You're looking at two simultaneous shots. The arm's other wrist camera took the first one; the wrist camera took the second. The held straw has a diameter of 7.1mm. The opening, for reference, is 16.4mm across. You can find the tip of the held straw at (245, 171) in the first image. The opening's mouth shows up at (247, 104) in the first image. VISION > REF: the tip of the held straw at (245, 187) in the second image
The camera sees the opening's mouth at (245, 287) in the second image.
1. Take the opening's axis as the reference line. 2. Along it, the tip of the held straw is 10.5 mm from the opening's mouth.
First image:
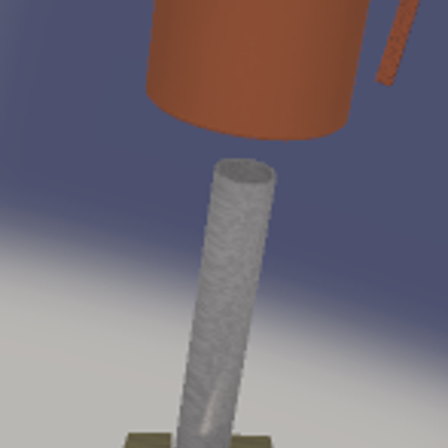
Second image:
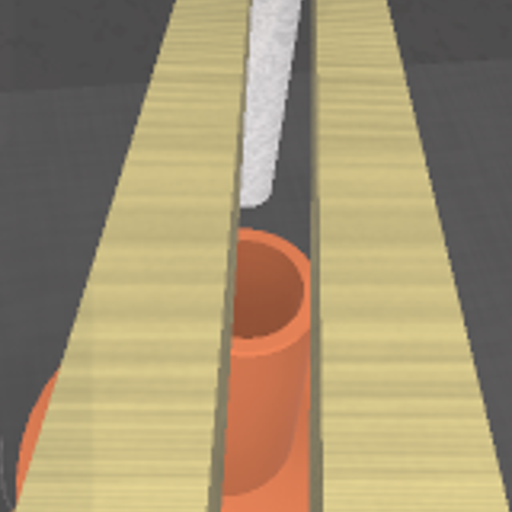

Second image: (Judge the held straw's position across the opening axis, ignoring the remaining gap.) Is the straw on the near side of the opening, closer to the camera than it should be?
No
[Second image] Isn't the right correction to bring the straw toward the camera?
Yes
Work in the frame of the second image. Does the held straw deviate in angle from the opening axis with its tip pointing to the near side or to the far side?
Near side
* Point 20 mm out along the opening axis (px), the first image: (222, 274)
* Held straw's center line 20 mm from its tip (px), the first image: (222, 318)
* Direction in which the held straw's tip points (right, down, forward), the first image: [0.17, -0.84, -0.51]
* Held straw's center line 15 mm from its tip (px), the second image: (258, 104)
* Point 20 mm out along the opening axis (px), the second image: (261, 184)
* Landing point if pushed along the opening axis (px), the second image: (238, 240)
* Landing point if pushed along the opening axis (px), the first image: (258, 82)
